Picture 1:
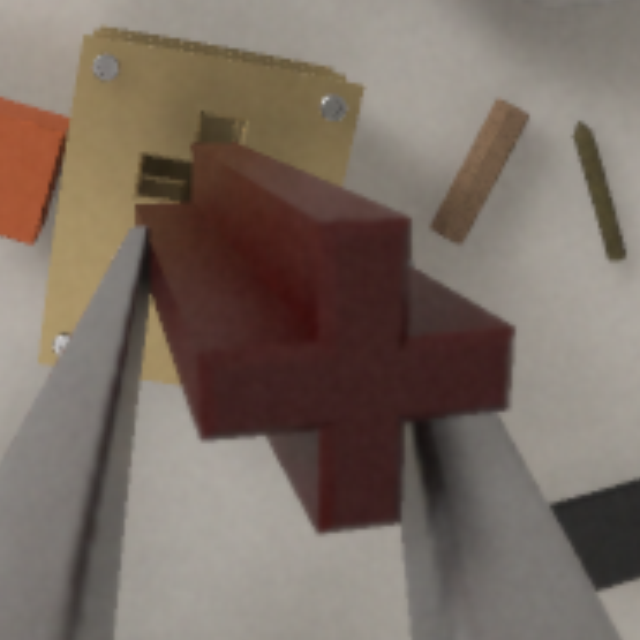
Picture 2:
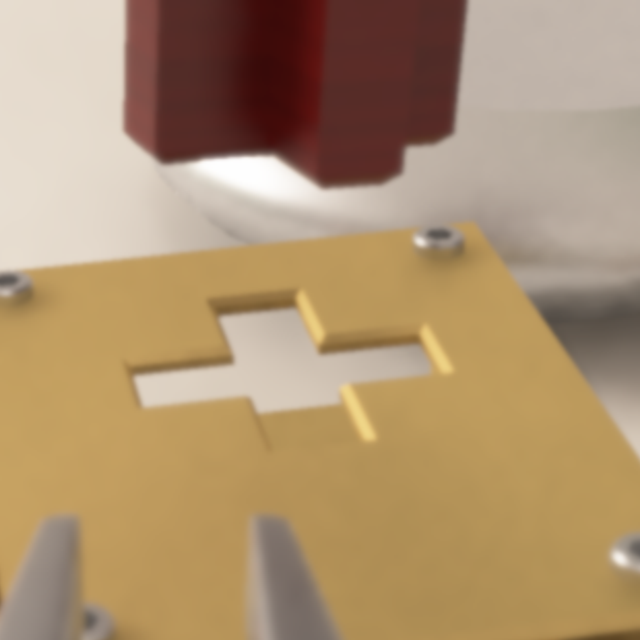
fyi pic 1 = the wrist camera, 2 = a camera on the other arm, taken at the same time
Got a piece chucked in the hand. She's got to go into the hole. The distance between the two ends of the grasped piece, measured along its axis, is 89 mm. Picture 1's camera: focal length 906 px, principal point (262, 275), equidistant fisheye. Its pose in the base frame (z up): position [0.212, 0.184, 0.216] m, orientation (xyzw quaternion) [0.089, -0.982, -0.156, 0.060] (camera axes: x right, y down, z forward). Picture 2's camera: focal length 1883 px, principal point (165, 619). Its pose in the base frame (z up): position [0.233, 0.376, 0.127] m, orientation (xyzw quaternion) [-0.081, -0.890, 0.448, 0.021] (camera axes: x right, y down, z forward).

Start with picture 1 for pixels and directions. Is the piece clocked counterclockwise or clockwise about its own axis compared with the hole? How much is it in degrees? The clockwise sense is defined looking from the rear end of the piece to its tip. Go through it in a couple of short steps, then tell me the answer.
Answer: Across its tip, its midline runs from (142, 225) to (284, 218)
Matched to the hole, that would run from (142, 211) to (283, 232)
So it's rolled about 11° counterclockwise
=> 11° counterclockwise
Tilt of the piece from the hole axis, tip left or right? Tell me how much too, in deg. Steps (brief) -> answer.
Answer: Tip at (214, 221)
50 mm back along its center line: (271, 284)
If it were straight, that would be at (229, 325)
The difference has a component of 42.8 px right
At about 8.04 px/mm, that's 42.8 / 8.04 = 5.3 mm
Its rear end leans asin(5.3 / 50) = 6° that way, so its tip points left
=> 6° left
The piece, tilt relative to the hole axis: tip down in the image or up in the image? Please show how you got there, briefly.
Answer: Tip at (214, 221)
50 mm back along its center line: (271, 284)
If it were straight, that would be at (229, 325)
The difference has a component of 38.7 px up in the image
At about 7.56 px/mm, that's 38.7 / 7.56 = 5.1 mm
Its rear end leans asin(5.1 / 50) = 6° that way, so its tip points down in the image
=> down
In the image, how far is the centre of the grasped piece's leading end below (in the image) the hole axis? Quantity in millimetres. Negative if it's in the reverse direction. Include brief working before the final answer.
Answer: Tip at (214, 221), hole at (211, 188)
Gap along the axis ≈ 22.1 mm
Pushed straight in, it lands at (209, 193)
Its miss has a component of 5.2 px down in the image
Scale that way ≈ 4.86 px/mm
Offset = 5.2 / 4.86 = 1.1 mm
=> 1.1
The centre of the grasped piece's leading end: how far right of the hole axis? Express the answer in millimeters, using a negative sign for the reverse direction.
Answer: -0.2
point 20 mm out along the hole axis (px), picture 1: (214, 212)
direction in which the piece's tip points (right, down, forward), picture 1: [-0.19, -0.21, 0.96]
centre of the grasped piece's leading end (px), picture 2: (289, 146)
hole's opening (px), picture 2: (285, 364)
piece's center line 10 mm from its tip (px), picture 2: (296, 29)
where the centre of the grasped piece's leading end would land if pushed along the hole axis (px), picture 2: (288, 369)
